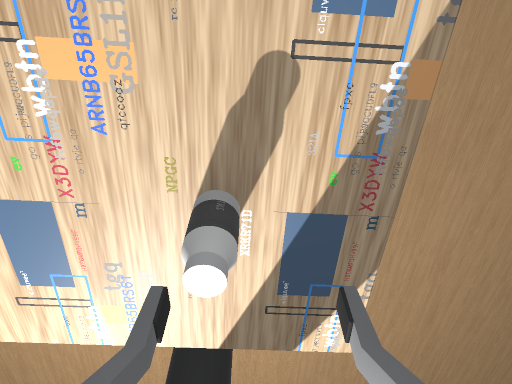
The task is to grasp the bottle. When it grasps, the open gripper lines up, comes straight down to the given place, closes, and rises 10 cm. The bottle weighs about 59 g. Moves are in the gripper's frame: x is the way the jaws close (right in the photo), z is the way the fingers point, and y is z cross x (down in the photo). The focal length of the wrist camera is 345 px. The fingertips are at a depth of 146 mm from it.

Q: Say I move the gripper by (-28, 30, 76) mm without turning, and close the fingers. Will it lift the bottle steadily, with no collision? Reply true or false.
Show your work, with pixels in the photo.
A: Open fingertips: (156, 239) and (264, 239)
Their height above the table: 60 mm
Way in: clear.
The fingers overlap it by 22 mm from their tips.
They meet a corner or a slope.
That's too steep for friction to hold.
Answer: false
